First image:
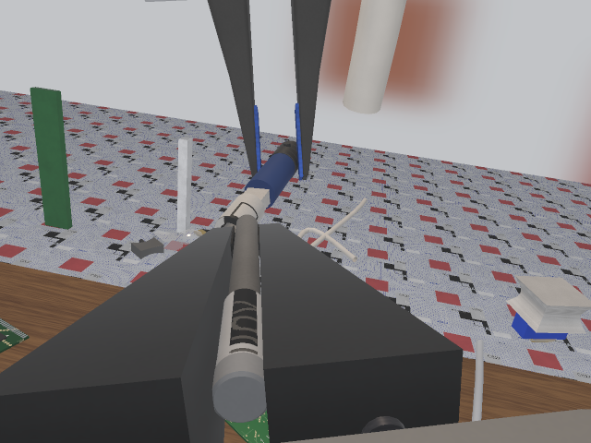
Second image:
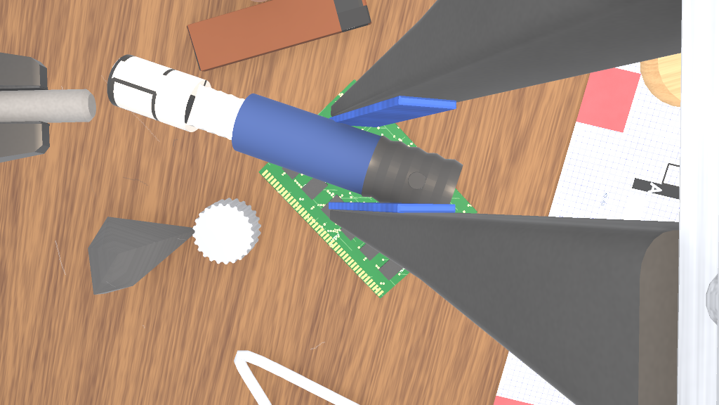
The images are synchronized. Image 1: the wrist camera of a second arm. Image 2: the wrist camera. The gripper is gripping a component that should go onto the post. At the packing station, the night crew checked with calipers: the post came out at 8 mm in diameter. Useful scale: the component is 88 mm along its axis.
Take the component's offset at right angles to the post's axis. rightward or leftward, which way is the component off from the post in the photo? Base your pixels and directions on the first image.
leftward
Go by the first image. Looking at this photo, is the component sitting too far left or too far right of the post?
It's sitting too far left.
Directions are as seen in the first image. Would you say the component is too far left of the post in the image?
Yes
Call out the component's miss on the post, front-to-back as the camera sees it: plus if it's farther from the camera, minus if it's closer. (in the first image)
+6.0 mm
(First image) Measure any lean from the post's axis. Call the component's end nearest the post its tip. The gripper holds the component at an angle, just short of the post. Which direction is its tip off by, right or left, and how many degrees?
Left, 19 degrees
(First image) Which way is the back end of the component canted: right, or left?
It's canted right.
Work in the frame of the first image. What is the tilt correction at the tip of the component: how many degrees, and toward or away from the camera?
16° toward the camera
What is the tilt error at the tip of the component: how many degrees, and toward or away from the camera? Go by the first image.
16° away from the camera
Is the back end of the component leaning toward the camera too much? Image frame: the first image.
Yes
